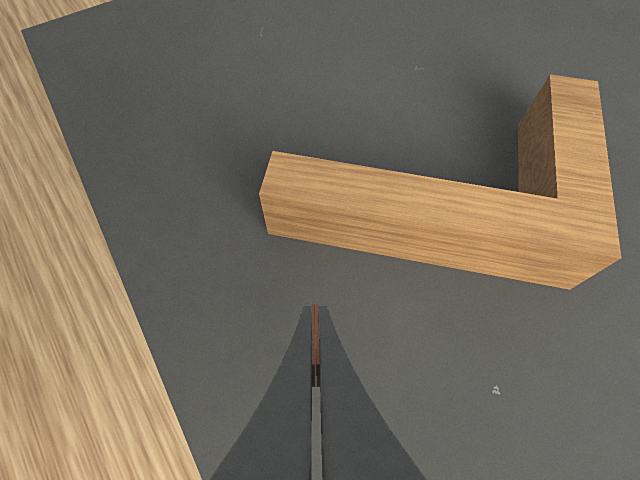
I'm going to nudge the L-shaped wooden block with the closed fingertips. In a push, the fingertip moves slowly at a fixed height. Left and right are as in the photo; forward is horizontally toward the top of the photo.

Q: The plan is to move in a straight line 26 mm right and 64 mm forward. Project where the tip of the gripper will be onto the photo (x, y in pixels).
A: (380, 159)

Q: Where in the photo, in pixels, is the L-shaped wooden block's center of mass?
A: (472, 200)

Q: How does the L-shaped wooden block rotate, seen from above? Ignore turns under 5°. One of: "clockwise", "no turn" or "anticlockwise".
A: clockwise

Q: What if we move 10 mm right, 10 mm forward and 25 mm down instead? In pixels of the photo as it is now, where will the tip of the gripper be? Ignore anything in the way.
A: (340, 306)

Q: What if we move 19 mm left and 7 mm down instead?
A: (261, 318)
